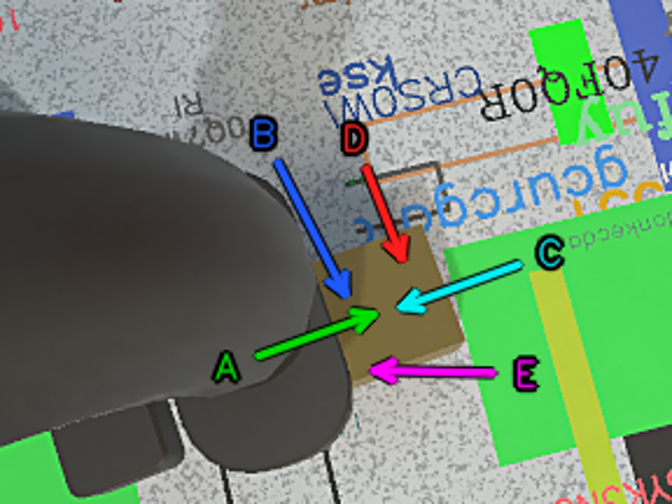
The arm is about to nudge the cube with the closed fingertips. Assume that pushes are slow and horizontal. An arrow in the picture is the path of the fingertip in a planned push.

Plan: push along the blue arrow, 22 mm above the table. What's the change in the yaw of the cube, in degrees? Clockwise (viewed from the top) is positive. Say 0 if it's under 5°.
-15
